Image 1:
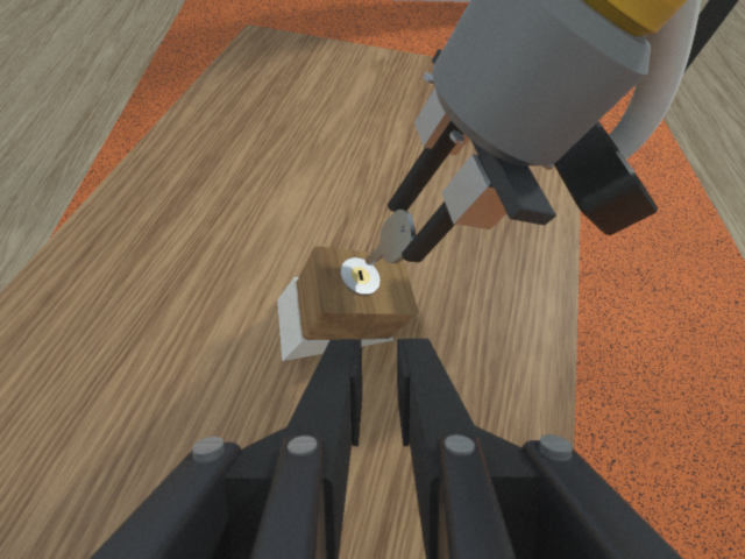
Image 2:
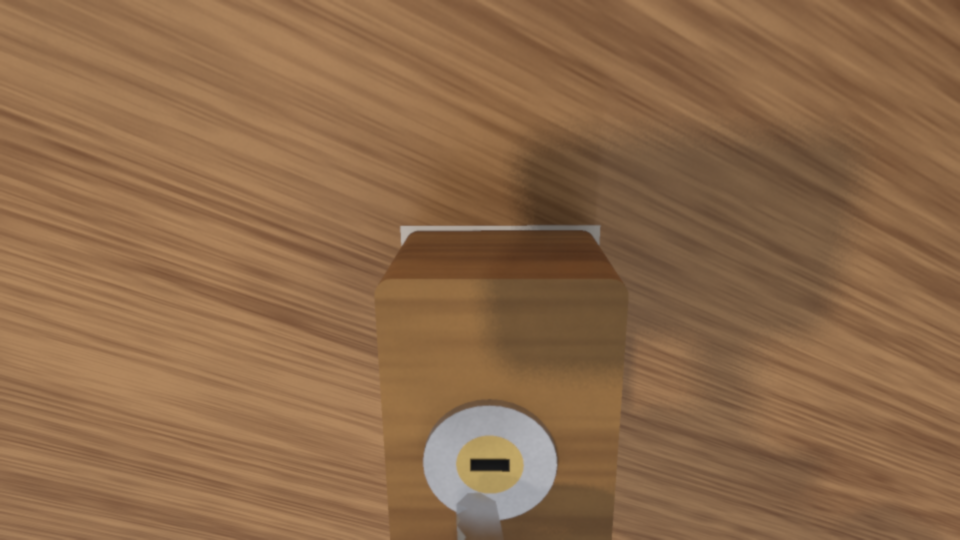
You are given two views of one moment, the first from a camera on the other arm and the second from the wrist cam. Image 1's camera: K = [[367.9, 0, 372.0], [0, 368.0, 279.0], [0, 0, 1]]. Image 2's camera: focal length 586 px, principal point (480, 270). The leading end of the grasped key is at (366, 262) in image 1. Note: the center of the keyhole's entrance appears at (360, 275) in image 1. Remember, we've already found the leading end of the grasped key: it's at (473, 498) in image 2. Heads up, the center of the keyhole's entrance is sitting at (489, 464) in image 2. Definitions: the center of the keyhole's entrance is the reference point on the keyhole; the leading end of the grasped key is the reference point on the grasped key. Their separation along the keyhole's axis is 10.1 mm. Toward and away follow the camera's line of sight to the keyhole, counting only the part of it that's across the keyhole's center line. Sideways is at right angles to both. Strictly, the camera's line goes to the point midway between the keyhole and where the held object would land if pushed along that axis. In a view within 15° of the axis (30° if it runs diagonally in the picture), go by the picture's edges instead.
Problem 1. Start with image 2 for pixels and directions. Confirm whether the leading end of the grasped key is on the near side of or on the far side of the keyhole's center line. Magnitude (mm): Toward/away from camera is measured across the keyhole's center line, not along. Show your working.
Image 2: tip at (473, 498), keyhole at (489, 464)
Image 1: tip at (366, 262), keyhole at (360, 275)
Let g be the gap along the axis, d the offset away from image 2's camera, and s the offset to the right in image 2
s ≈ -2.7 mm
In image 2 it looks 5.8 mm out along the axis: 0.58 g + 0.81 d + 0.02 s = 5.8
In image 1 it looks 8.3 mm out along the axis: 0.66 g - 0.46 d - 0.59 s = 8.3
Solving: g = 10.1 mm, d = 0.0 mm
Answer: 0.0 mm
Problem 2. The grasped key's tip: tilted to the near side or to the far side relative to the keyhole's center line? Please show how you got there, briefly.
If it were straight, the grasped key would be seen about 39° from end-on
It's seen about 33° from end-on
Its rear end leans 39 - 33 = 6° to the near side, so its tip points to the far side
Answer: Far side
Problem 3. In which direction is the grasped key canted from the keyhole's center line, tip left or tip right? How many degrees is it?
Left, 7 degrees
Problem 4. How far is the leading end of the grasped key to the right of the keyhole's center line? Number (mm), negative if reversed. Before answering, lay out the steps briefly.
Tip at (473, 498), keyhole at (489, 464)
Gap along the axis ≈ 10.1 mm
Pushed straight in, it lands at (475, 464)
Its miss has a component of 14.0 px left
Scale that way ≈ 5.17 px/mm
Offset = 14.0 / 5.17 = 2.7 mm
Answer: -2.7
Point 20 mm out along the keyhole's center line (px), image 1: (374, 256)
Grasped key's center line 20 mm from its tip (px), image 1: (385, 246)
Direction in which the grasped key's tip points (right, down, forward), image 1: [-0.53, 0.41, 0.75]
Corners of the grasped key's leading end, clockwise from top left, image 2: (467, 493), (479, 492), (479, 504), (467, 505)
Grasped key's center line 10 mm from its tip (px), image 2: (479, 534)
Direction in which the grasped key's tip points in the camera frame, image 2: [-0.10, -0.19, 0.98]
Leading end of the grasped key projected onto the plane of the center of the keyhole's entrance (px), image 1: (360, 271)
